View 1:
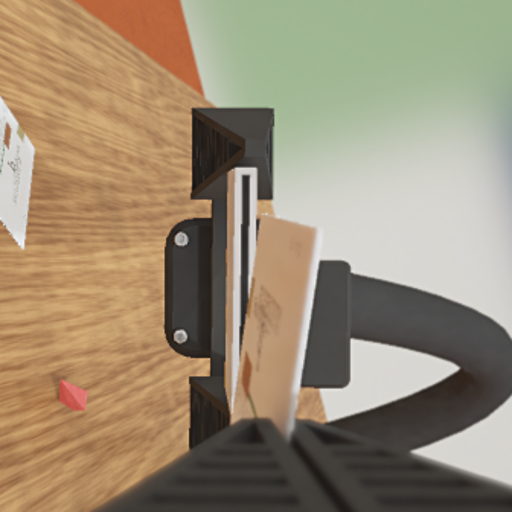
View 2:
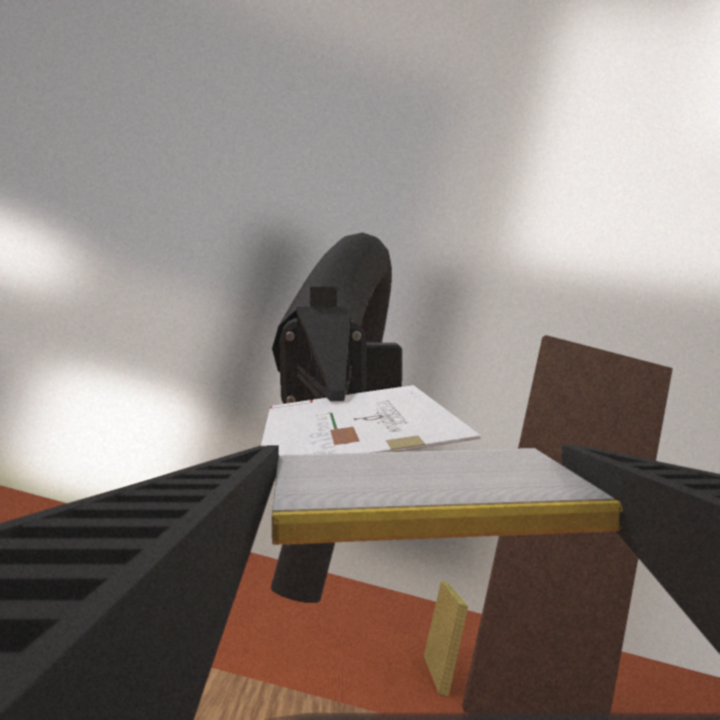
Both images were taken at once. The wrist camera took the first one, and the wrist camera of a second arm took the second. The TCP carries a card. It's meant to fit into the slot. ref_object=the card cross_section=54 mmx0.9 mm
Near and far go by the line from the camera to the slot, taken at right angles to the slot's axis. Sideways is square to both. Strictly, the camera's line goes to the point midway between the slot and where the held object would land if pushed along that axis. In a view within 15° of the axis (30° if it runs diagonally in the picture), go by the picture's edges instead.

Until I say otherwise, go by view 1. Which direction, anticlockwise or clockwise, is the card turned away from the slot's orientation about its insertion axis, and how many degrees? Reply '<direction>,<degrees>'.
clockwise,7
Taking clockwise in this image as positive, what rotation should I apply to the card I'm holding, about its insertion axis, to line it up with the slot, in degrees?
-7°
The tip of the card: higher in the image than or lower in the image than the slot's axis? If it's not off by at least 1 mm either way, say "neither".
Lower
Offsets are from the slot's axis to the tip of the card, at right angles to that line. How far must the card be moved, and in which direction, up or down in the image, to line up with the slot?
8 mm up
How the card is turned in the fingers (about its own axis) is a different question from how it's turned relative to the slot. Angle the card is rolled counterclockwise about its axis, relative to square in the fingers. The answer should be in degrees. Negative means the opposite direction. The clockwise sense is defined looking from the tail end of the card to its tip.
-7
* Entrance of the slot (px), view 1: (244, 296)
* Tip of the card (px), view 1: (245, 336)
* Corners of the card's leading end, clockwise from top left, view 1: (260, 219), (264, 220), (230, 450), (226, 449)
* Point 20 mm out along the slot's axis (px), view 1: (250, 306)
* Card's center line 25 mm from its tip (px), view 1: (253, 356)
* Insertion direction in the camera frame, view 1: [0.00, -0.09, 1.00]
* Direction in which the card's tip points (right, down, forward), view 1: [0.00, -0.09, 1.00]
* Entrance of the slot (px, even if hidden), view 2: (409, 462)
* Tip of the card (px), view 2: (370, 454)
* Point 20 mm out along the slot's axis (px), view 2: (395, 441)
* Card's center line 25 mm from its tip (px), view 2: (359, 431)
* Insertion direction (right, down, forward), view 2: [0.10, 0.10, -0.99]
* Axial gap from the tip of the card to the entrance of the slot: 9 mm
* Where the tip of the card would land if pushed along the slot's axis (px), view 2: (374, 464)
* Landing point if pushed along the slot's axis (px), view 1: (242, 330)
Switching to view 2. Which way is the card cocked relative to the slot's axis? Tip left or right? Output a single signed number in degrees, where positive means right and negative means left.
0
